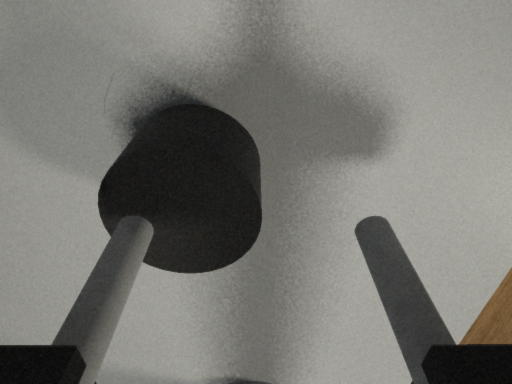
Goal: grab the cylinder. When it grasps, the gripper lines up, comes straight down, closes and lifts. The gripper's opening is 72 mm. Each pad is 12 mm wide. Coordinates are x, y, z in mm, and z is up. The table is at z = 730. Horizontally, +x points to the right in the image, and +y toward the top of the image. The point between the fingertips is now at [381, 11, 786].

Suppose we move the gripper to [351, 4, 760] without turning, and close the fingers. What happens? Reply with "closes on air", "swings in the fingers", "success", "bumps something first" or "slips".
success

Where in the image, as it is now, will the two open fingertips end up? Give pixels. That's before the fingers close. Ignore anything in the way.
[104, 201] and [269, 201]

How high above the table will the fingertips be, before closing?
30 mm
